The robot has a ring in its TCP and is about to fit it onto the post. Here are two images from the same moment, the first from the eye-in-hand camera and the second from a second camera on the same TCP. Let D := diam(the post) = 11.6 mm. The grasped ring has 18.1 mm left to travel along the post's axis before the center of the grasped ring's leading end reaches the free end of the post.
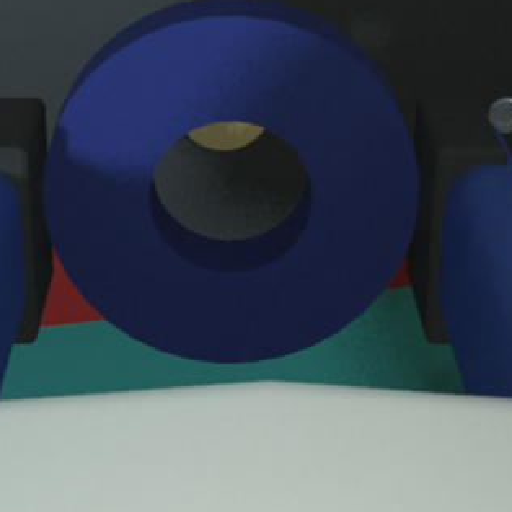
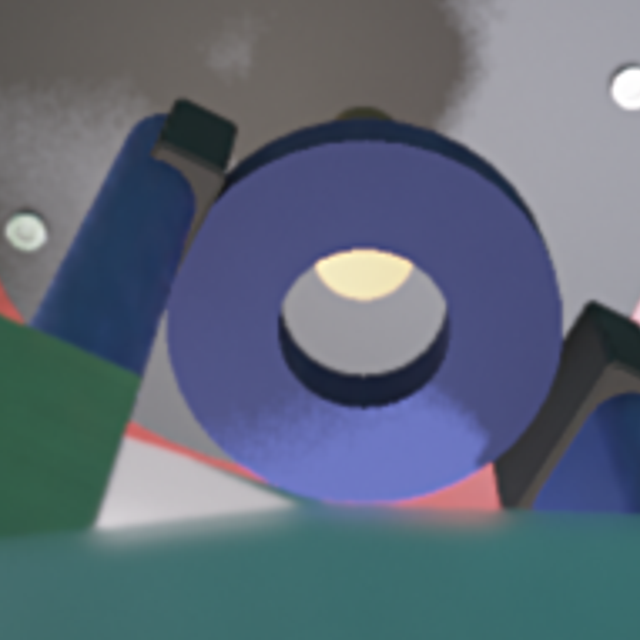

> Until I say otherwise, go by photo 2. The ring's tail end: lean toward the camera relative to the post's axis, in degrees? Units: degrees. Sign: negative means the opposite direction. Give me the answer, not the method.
0
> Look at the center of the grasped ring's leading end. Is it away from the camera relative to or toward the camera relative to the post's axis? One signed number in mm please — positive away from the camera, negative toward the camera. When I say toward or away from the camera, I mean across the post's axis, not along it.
-1.4
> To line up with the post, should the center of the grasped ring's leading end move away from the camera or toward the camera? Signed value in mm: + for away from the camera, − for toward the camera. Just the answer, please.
1.4
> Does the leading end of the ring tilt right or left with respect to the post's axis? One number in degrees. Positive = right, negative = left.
0
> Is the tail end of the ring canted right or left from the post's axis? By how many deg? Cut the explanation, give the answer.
0°
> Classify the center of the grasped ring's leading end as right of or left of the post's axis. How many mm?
Left, 0.1 mm
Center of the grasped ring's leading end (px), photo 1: (230, 169)
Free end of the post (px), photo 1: (223, 105)
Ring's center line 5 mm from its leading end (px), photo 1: (230, 186)
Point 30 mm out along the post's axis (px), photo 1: (224, 201)
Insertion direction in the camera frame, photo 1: [0.00, -0.38, 0.92]
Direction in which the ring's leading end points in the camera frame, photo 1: [0.00, -0.38, 0.92]
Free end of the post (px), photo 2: (364, 251)
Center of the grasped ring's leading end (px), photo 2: (364, 300)
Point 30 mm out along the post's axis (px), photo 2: (365, 359)
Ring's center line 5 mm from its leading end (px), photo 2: (364, 318)
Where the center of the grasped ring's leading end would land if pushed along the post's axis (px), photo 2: (363, 240)
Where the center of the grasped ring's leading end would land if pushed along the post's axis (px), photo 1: (229, 114)
